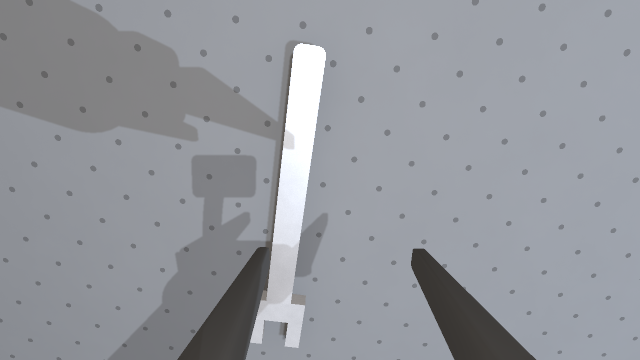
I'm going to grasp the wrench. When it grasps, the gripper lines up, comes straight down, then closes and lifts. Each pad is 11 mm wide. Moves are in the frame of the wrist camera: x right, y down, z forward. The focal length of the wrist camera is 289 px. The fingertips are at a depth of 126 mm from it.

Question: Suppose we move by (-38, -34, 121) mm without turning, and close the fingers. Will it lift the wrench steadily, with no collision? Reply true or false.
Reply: false

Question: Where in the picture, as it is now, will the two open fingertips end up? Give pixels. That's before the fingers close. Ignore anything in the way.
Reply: (249, 179) and (322, 179)

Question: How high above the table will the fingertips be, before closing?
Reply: 7 mm
